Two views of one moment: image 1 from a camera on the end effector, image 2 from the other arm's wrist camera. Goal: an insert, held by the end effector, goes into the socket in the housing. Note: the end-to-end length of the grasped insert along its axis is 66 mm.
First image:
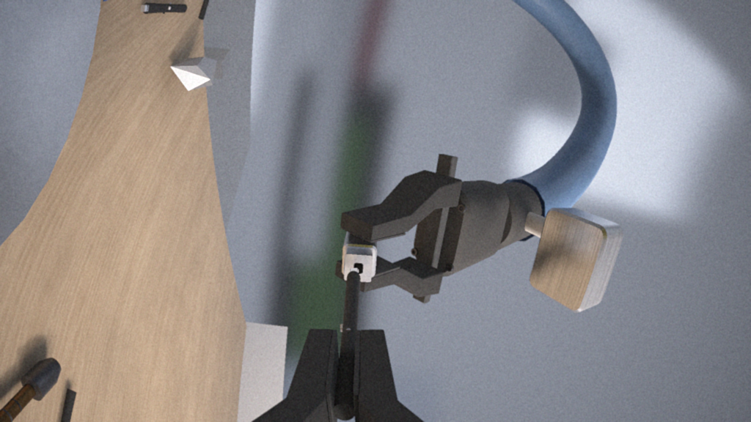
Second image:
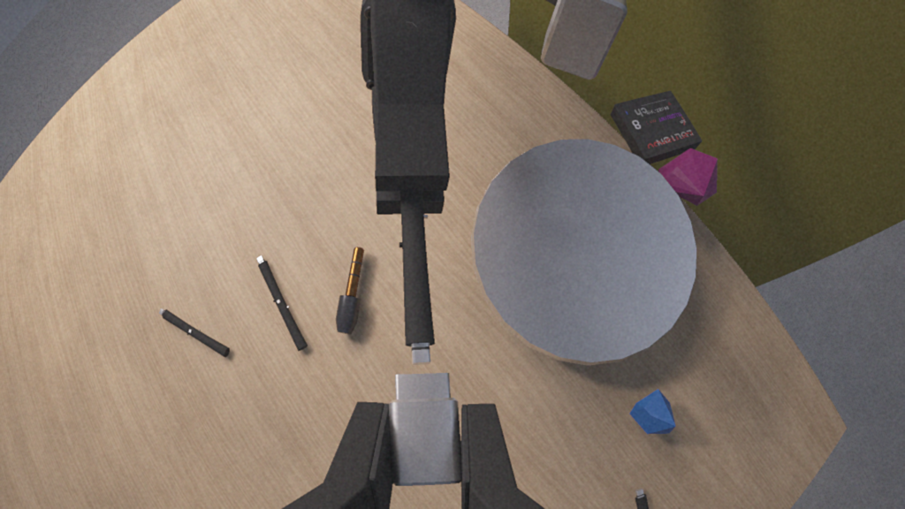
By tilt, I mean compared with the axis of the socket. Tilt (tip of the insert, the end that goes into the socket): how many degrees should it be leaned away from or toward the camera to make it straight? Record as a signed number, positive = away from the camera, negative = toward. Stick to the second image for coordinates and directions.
-2°
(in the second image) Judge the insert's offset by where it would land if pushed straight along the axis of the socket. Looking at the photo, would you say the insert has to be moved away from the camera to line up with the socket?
No
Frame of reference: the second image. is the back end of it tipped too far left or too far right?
left
